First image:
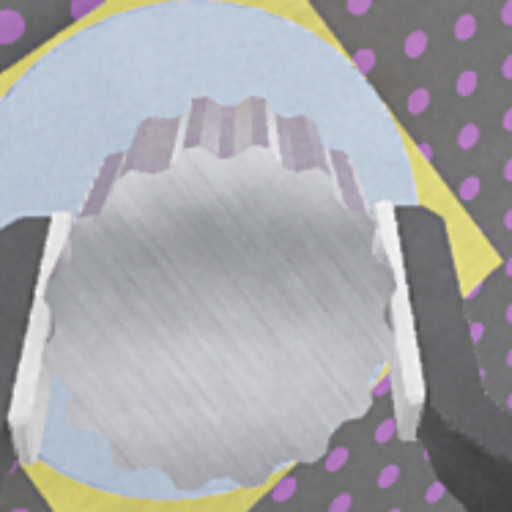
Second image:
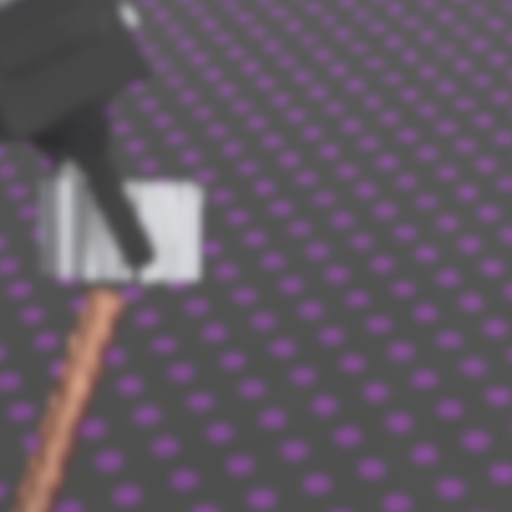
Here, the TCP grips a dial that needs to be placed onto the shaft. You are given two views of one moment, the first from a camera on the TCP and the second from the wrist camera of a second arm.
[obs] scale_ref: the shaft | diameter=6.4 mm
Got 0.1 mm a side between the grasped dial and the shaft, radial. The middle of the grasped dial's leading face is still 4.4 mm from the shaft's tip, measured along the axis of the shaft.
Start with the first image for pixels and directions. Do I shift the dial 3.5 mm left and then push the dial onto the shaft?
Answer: No. Swing the dial's back end 7.9° right and 17.2° up in the image, pivoting on its leading end. Then make that move, and push it straight on.
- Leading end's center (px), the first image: (226, 239)
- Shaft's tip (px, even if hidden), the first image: (182, 238)
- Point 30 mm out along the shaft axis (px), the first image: (228, 276)
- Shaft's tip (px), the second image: (108, 294)
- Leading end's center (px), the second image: (119, 274)
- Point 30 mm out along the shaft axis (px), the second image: (166, 125)
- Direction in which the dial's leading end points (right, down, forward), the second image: [-0.05, 0.98, 0.21]
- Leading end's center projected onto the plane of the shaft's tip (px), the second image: (110, 298)
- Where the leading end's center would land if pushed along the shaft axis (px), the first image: (219, 235)

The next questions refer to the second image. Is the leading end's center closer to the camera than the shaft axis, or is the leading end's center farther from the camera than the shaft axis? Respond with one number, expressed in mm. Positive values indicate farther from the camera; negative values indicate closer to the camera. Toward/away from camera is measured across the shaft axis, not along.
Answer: -3.4

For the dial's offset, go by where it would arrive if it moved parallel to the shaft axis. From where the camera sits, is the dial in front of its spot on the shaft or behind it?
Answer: in front
